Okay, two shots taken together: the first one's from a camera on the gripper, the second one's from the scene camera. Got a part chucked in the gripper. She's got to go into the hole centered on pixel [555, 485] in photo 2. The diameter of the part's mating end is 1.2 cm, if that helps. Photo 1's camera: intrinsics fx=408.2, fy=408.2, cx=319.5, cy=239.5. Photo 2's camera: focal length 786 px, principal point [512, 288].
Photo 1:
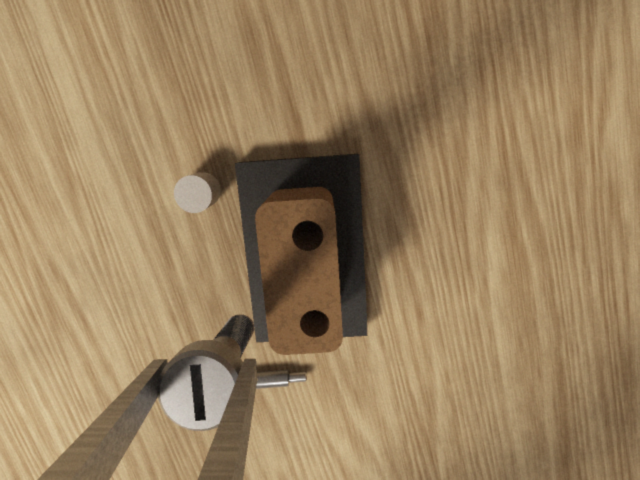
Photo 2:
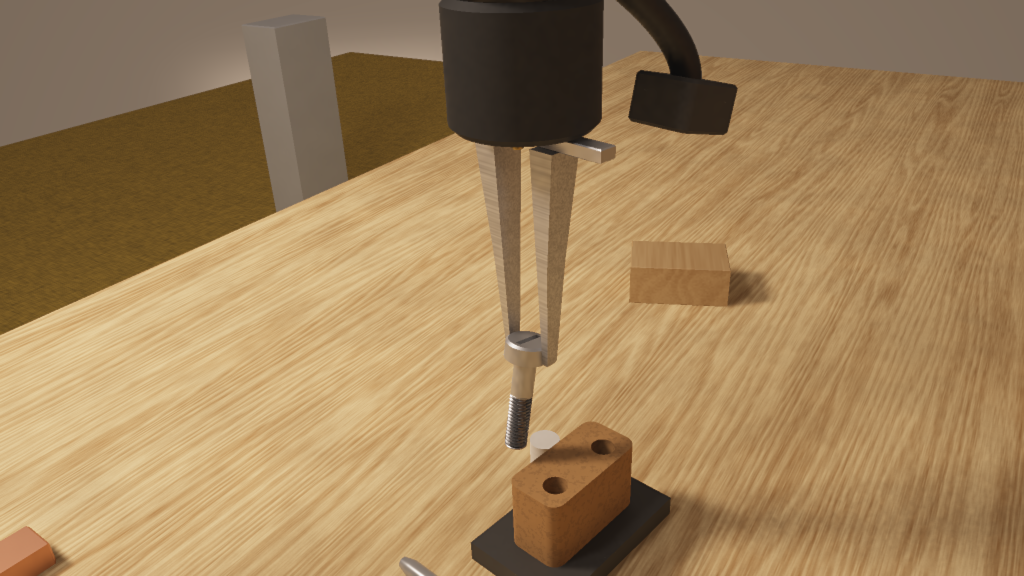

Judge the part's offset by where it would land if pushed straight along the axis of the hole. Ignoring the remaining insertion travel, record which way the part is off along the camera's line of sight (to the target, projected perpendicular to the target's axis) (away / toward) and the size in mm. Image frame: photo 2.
Away, 23.7 mm

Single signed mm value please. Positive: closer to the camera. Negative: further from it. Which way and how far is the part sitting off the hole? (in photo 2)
-23.7

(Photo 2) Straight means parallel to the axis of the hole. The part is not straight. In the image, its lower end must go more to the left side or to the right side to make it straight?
right

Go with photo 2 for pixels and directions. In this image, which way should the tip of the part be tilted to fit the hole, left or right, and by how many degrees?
Right, 7.8 degrees

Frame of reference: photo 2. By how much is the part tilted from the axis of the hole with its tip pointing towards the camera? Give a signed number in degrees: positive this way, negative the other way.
6.4

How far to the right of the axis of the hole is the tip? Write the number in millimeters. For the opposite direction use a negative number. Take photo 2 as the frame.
-19.9

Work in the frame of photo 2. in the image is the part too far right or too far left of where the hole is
too far left
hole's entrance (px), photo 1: [314, 323]
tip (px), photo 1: [240, 327]
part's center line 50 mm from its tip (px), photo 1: [208, 375]
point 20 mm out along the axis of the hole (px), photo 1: [313, 346]
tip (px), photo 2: [515, 444]
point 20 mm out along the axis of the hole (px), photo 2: [554, 454]
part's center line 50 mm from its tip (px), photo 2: [525, 359]
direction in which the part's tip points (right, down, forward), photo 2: [-0.10, 0.93, 0.36]
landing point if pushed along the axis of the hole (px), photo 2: [516, 455]
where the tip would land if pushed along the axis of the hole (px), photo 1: [243, 319]
